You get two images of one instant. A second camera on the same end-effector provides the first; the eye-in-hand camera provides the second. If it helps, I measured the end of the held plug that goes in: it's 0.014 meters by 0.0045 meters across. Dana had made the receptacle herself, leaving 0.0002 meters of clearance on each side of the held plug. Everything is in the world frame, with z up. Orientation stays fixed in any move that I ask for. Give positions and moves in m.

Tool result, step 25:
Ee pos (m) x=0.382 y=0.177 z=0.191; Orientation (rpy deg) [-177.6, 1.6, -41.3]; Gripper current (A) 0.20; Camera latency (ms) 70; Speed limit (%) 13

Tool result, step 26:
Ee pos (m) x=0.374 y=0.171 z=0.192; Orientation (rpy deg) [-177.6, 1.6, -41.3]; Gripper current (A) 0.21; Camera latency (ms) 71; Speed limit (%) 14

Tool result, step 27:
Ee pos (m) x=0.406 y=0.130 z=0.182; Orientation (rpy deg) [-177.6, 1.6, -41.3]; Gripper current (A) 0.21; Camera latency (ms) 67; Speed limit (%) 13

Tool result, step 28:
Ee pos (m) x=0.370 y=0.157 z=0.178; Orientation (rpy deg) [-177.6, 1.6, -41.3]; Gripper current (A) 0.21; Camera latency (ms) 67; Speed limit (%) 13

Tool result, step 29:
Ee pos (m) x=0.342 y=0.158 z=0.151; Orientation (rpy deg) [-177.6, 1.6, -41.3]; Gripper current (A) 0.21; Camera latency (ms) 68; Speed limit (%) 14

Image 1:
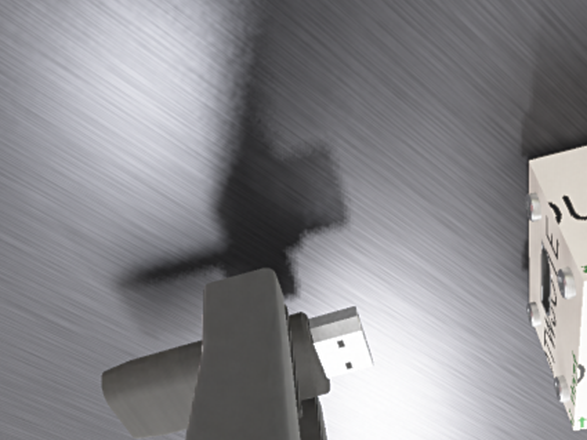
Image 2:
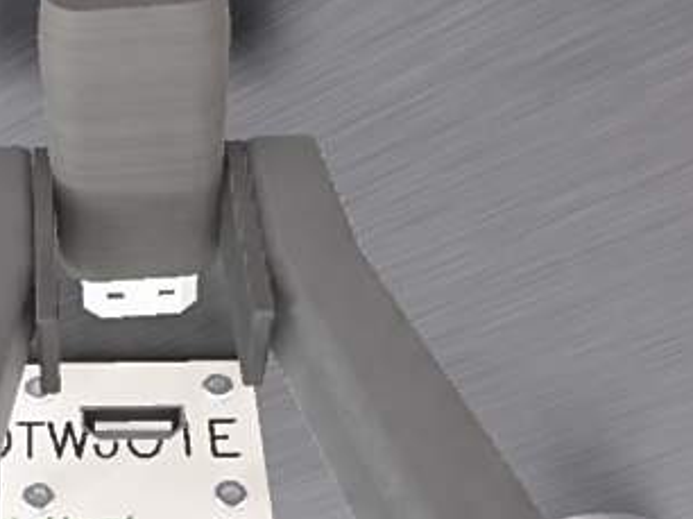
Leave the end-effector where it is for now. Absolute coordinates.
x=0.342 y=0.158 z=0.151
